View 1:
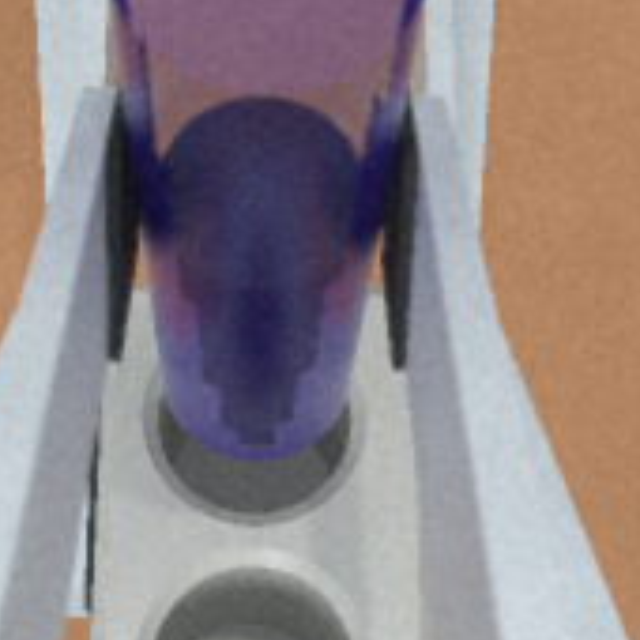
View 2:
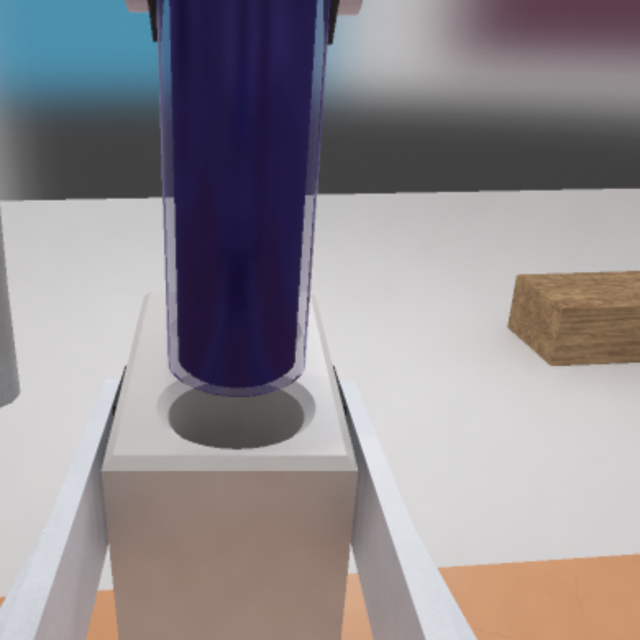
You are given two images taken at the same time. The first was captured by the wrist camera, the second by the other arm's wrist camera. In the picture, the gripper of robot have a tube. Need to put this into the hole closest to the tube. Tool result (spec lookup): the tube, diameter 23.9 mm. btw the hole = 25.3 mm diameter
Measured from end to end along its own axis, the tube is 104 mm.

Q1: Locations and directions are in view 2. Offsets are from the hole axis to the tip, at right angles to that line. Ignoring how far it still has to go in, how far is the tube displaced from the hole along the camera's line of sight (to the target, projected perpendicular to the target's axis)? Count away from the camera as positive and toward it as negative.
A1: -3 mm

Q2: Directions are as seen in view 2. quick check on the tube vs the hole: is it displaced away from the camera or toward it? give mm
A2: toward the camera, 3 mm

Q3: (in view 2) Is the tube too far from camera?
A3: No
